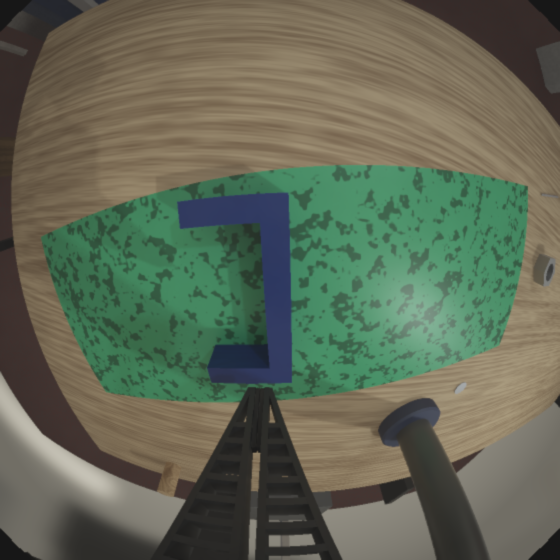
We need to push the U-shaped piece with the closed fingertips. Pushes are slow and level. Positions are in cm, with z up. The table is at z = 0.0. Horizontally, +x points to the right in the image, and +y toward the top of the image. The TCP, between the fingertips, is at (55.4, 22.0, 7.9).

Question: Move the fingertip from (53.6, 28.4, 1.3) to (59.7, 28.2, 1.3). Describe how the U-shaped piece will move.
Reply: It slides, and turns clockwise by about 30° (seen from above).
